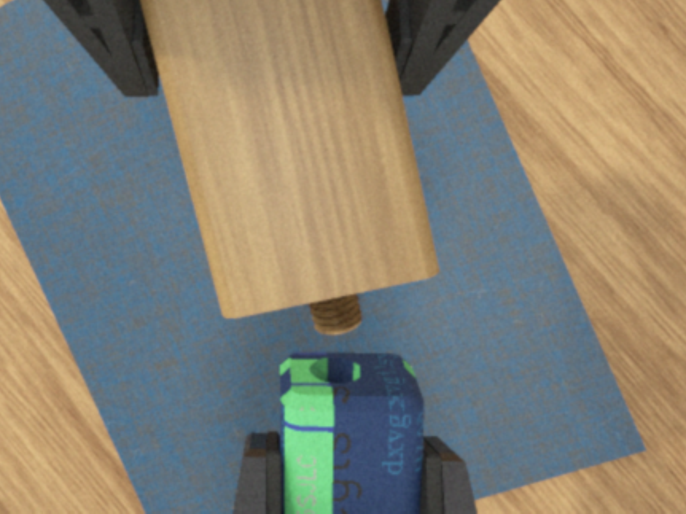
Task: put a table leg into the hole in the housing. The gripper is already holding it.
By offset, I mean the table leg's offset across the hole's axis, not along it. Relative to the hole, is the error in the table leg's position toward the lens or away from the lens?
Toward the lens

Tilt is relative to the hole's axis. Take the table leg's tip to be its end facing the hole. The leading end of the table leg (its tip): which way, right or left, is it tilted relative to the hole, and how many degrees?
Right, 13°

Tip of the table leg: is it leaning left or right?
Right.

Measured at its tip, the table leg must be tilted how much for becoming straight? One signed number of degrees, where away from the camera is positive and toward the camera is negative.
-2°

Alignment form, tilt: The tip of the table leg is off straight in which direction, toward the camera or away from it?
The tip is off straight by 2° away from the camera.

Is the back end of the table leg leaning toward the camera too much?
Yes
